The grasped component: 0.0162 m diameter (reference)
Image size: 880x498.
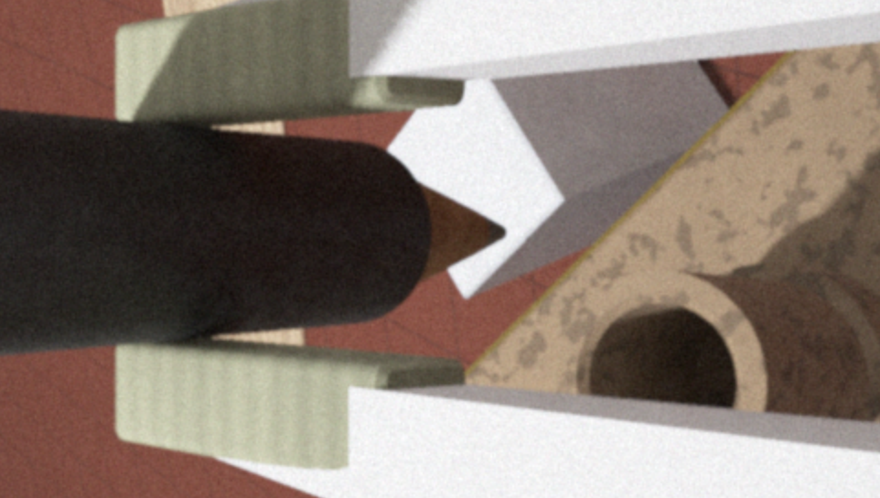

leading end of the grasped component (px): (500, 232)
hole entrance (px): (656, 381)
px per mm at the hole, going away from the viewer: 8.9
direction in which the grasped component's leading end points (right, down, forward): [0.58, 0.00, 0.82]
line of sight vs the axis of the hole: 24.9°
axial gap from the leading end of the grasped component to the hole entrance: 16 mm
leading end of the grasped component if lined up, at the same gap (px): (584, 382)
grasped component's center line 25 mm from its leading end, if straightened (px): (362, 217)
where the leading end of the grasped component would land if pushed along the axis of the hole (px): (574, 240)
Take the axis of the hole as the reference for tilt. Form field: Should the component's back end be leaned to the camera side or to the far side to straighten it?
The back end should be leaned 5.9° to the far side.
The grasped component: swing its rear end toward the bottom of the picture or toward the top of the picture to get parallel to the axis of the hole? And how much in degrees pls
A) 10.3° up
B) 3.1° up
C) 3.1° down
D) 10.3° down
B
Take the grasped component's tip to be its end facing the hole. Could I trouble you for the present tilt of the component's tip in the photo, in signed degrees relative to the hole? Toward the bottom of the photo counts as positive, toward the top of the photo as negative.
-3.1°
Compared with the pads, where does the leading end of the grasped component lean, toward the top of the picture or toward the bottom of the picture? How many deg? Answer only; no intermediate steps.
0.0°
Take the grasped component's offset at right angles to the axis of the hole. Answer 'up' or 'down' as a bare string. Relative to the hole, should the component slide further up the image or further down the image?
down
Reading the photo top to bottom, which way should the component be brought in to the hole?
Toward the bottom
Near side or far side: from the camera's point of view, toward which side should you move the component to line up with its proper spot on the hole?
Near side
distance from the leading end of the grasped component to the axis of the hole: 18 mm
